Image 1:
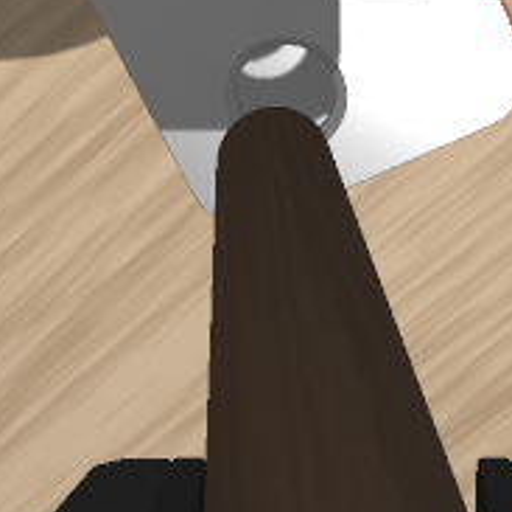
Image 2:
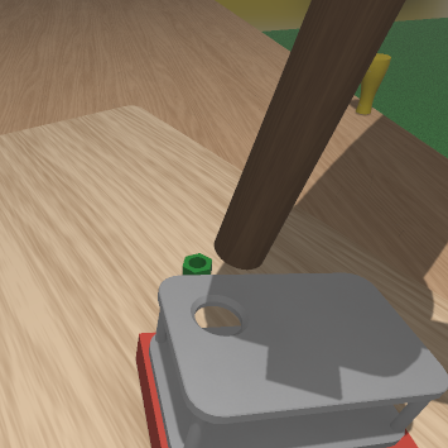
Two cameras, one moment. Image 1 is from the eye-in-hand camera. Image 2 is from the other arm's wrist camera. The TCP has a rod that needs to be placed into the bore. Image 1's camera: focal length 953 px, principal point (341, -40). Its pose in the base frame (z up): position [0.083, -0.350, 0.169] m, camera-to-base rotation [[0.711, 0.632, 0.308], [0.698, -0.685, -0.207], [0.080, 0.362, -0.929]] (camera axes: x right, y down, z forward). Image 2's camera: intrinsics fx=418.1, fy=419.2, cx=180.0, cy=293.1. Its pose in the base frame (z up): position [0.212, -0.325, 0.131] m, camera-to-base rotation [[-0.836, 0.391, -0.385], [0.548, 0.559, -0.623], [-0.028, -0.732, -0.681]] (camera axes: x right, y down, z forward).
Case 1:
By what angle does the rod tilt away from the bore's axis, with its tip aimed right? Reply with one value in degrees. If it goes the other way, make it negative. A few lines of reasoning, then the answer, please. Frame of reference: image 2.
Tip at (239, 250)
50 mm back along its center line: (310, 98)
If it were straight, that would be at (289, 84)
The difference has a component of 24.3 px right
At about 4.19 px/mm, that's 24.3 / 4.19 = 5.8 mm
Its tail end leans asin(5.8 / 50) = 7° that way, so its tip points left
=> -7
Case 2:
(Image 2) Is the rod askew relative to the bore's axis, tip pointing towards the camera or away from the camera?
away
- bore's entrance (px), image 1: (285, 97)
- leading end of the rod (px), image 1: (274, 163)
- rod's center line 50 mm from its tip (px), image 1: (299, 318)
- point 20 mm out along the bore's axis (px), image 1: (278, 140)
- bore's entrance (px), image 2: (219, 314)
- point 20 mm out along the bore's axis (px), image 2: (232, 271)
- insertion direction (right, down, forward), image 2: [-0.16, 0.75, 0.64]
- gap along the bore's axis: 28.6 mm
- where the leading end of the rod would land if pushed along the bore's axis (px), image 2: (219, 314)
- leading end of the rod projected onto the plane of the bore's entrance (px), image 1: (285, 97)
